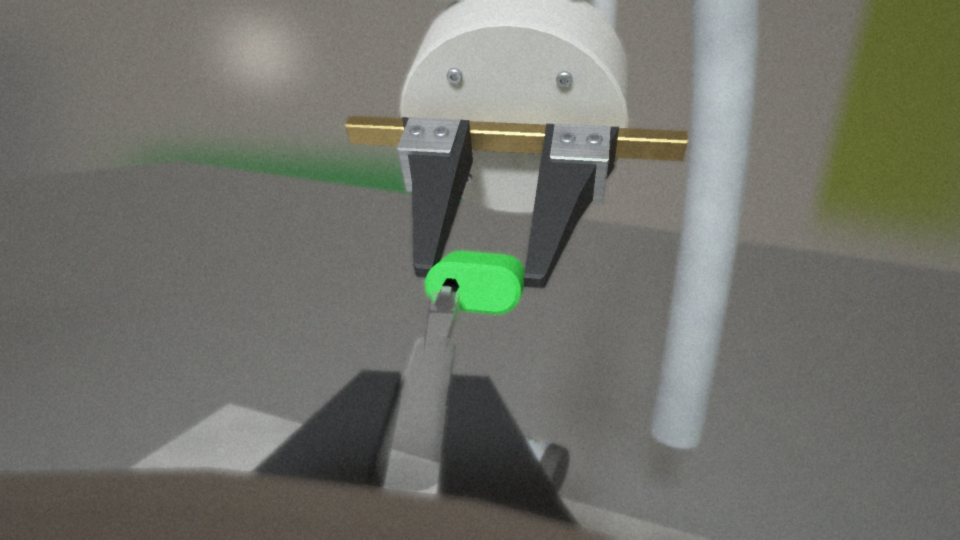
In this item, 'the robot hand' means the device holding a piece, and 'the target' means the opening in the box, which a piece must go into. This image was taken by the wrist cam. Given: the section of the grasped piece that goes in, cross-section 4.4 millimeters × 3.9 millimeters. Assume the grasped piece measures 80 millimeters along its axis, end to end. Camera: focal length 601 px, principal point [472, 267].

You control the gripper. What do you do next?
Tilt the piece's back end 10° left, pivoting on its tip. Shift the piece 1.1 mm left. Then slide it straight in.
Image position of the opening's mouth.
[450, 285]
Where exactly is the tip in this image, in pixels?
[446, 294]
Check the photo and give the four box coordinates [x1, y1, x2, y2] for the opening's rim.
[442, 277, 459, 294]
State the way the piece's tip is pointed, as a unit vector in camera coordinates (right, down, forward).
[0.01, -0.20, 0.98]
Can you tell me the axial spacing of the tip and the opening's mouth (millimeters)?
9.5 mm
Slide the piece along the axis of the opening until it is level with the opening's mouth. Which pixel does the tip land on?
[455, 284]
